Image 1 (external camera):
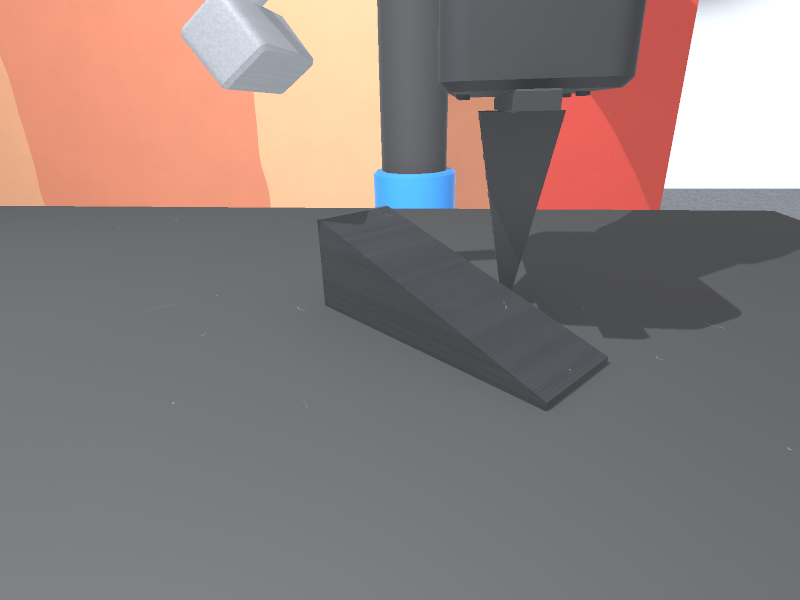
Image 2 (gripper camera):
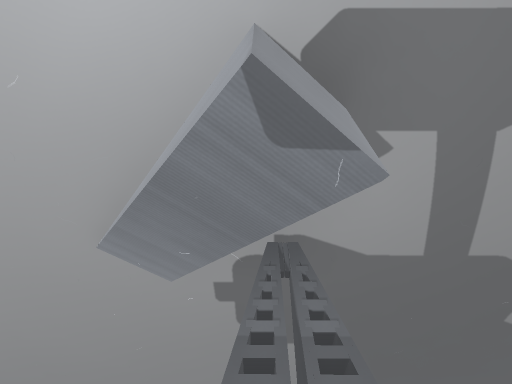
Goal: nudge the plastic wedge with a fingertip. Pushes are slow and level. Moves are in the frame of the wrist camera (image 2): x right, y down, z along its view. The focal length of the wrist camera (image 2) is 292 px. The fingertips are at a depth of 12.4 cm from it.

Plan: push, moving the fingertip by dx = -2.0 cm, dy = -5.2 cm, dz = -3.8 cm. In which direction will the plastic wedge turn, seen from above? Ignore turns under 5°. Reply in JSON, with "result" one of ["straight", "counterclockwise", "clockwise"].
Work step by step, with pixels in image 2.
The push goes from [282, 246] to [225, 93].
In image 2, it goes mostly up.
The center of mass is at [222, 179]. Projected to the push's height, it's at [223, 170].
The push's line passes right of the center of mass.
Pushing up, right of the center of mass, turns it counterclockwise.
Answer: {"result": "counterclockwise"}
